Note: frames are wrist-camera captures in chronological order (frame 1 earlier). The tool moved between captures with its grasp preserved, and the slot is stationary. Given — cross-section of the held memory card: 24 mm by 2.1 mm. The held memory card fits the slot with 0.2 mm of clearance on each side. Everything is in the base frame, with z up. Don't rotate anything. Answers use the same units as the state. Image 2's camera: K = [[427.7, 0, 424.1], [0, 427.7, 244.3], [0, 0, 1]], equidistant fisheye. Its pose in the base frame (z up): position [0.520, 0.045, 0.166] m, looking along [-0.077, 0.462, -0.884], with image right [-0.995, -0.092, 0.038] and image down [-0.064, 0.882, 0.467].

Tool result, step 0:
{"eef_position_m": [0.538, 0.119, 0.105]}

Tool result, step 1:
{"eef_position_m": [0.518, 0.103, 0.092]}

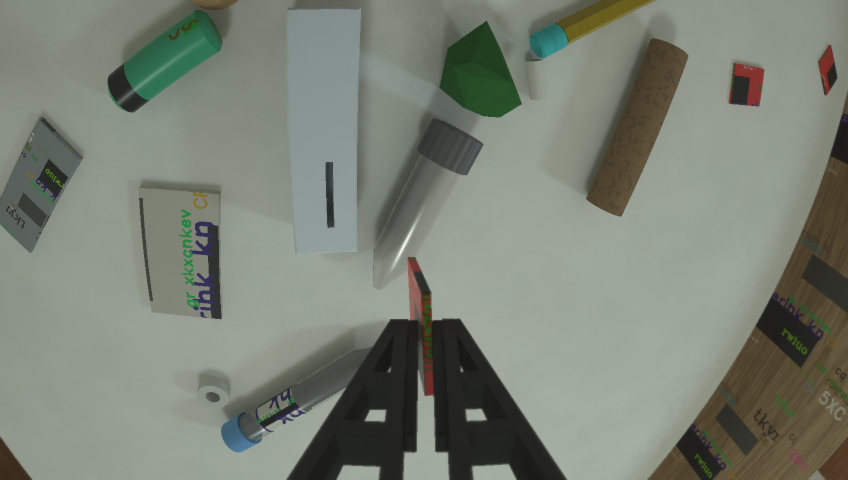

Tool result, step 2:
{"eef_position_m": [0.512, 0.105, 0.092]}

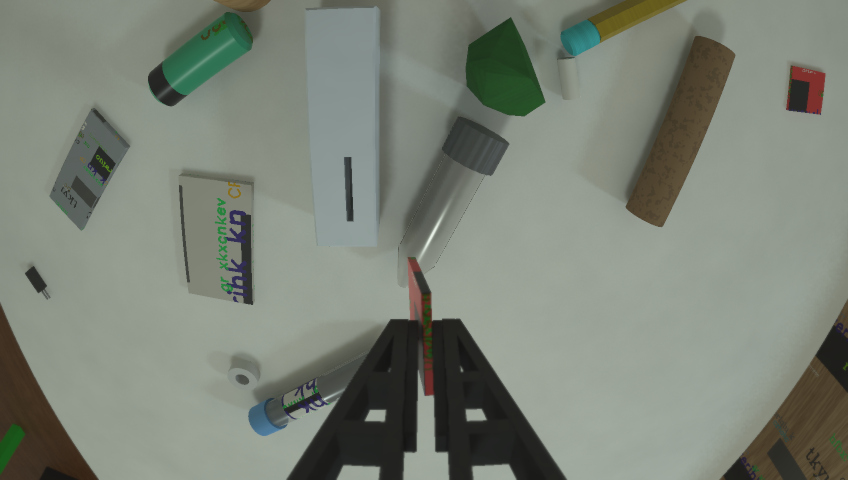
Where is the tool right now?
[0.512, 0.105, 0.092]
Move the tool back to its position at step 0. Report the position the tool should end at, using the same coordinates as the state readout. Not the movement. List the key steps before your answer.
Now at [0.512, 0.105, 0.092]
Move by [0.026, 0.014, 0.013]
x: 0.512 + 0.026 = 0.538
y: 0.105 + 0.014 = 0.119
z: 0.092 + 0.013 = 0.105
Answer: [0.538, 0.119, 0.105]
